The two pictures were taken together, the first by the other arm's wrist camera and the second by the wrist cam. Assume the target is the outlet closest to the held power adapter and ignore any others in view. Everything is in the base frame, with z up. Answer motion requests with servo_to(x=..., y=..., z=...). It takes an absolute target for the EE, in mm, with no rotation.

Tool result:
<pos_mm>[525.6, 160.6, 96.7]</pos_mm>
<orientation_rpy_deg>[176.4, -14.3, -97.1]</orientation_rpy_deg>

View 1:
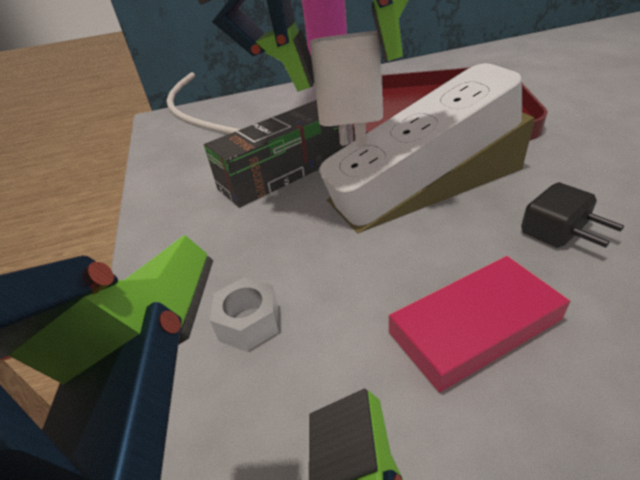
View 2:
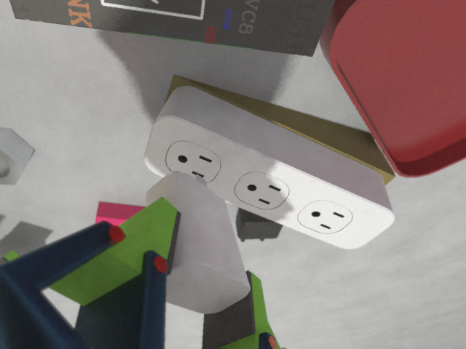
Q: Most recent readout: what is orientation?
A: [176.4, -14.3, -97.1]
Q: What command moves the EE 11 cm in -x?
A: servo_to(x=415.6, y=160.6, z=96.7)
